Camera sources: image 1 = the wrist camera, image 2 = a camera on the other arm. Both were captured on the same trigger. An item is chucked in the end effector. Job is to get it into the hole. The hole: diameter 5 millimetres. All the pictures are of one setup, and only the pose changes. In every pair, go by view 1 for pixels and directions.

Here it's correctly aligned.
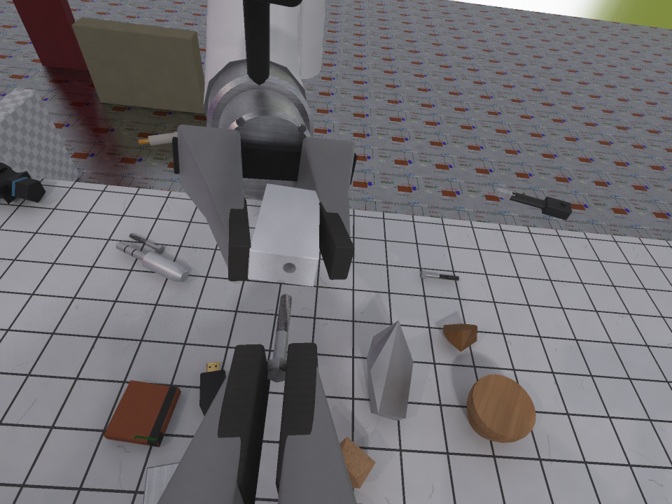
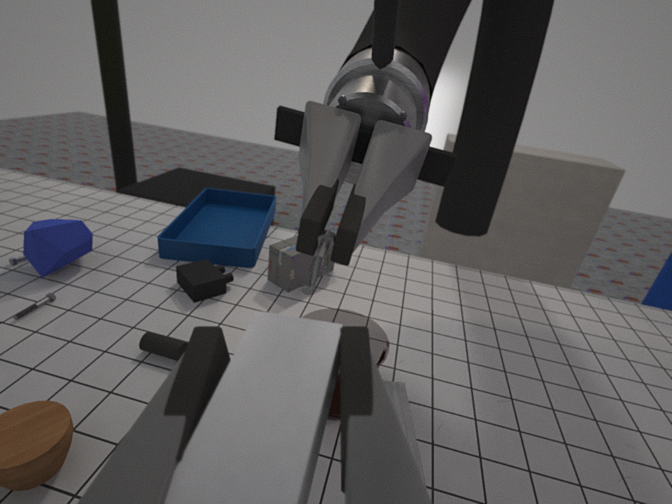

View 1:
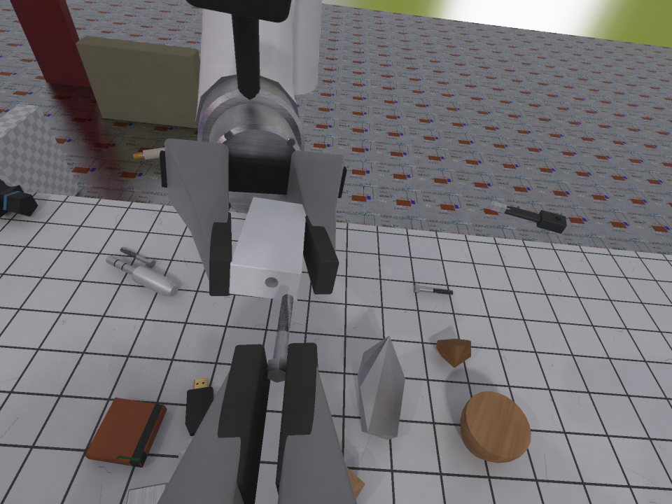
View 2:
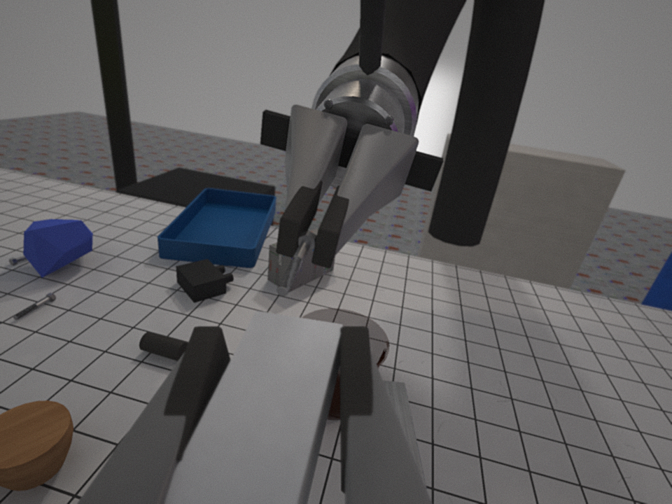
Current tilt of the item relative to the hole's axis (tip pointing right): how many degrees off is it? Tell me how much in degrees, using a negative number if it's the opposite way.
+1
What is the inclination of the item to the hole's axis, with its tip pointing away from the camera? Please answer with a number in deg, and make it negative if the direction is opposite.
-2
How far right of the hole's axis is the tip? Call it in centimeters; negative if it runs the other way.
+0.6
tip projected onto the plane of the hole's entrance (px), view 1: (290, 277)

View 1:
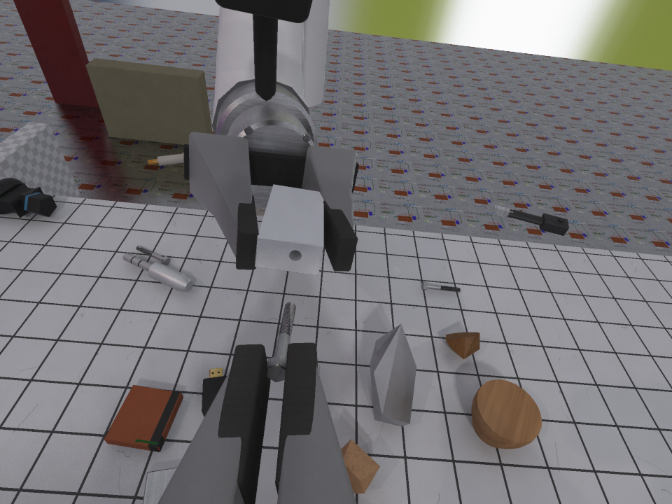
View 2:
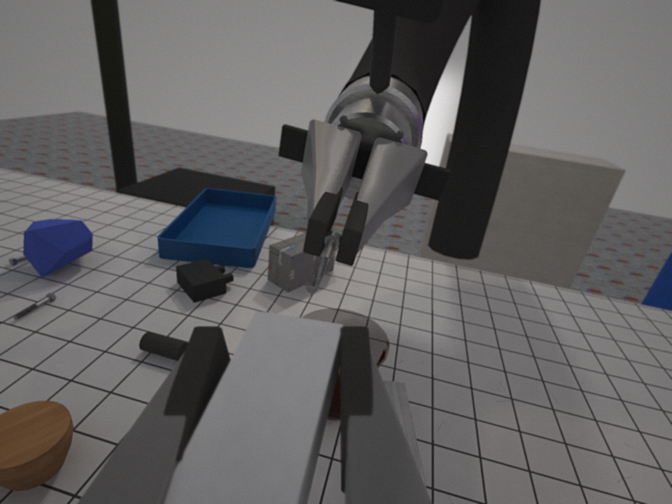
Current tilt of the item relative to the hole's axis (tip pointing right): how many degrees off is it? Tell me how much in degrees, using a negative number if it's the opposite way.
+3
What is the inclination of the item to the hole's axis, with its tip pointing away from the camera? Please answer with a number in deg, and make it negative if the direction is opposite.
+3
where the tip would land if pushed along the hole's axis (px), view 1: (294, 269)

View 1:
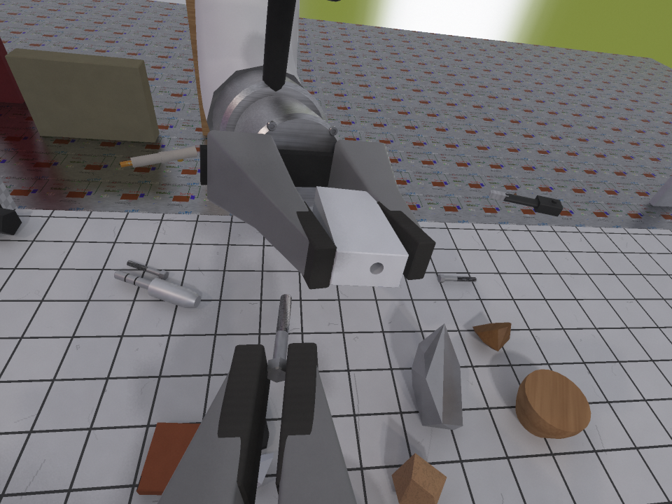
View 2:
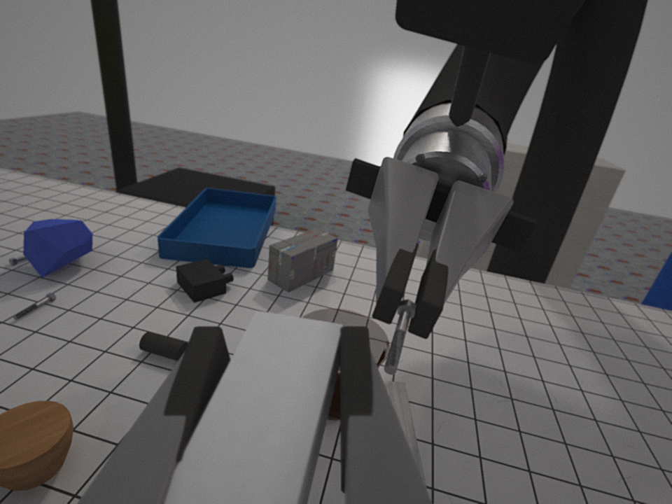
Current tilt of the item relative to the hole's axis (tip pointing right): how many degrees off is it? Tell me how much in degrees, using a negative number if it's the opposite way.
+8
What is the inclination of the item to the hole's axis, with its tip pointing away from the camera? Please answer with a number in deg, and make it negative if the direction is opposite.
-2
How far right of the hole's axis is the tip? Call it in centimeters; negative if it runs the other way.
-3.3
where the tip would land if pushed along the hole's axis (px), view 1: (286, 295)

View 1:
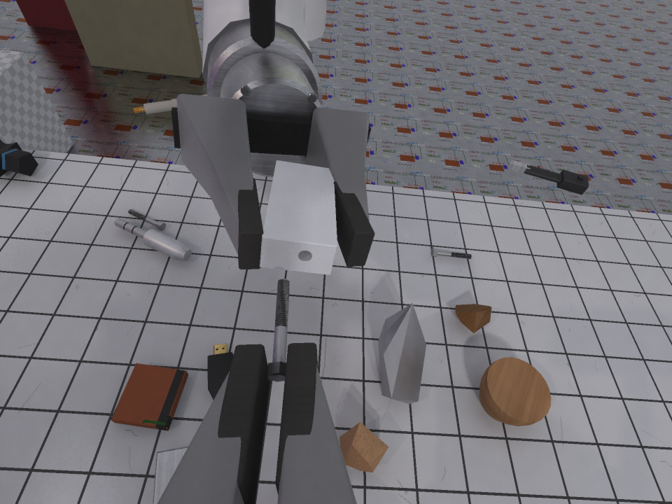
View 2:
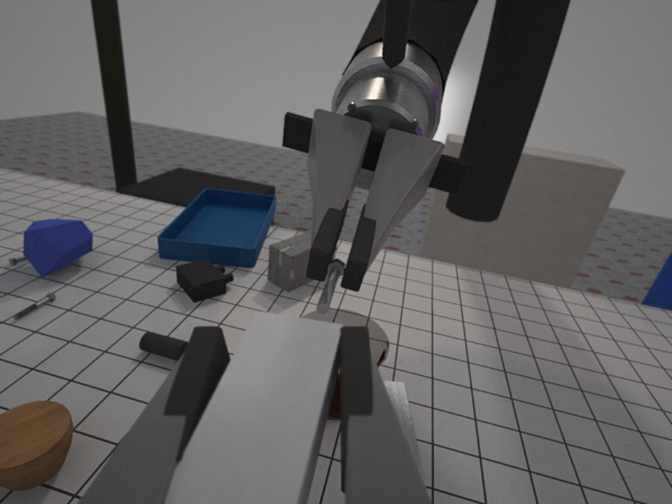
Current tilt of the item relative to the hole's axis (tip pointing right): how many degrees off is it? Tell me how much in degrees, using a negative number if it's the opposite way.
-2
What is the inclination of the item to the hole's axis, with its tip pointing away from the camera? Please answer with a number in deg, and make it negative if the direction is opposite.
-14
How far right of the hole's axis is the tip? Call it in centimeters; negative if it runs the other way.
-0.7
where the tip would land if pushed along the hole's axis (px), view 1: (286, 258)

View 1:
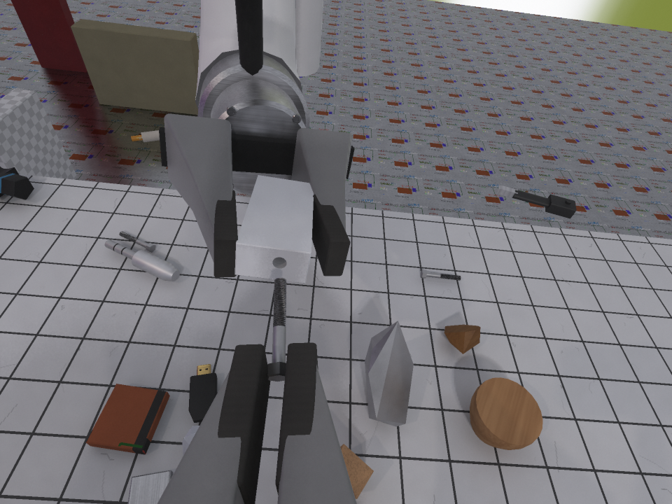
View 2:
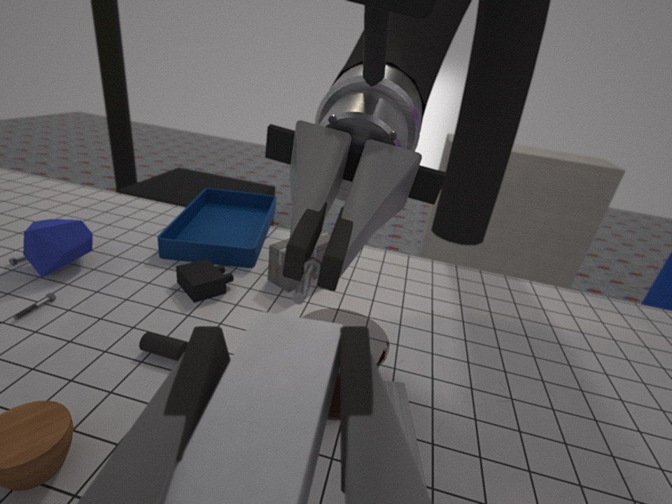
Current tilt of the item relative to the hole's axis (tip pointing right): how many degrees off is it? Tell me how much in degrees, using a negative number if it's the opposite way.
-6
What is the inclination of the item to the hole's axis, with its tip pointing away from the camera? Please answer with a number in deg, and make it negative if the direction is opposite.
-20
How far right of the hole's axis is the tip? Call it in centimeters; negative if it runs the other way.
+0.1
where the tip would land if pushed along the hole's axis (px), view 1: (283, 260)
